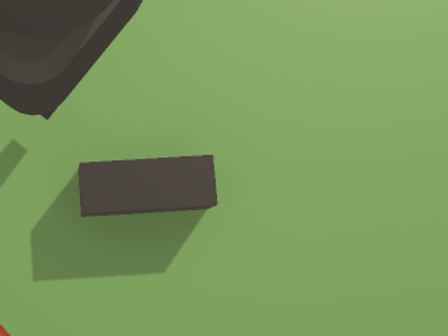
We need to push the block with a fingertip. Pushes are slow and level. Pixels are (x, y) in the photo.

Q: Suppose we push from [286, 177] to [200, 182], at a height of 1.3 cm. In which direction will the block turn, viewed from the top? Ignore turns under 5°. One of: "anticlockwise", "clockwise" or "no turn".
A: no turn
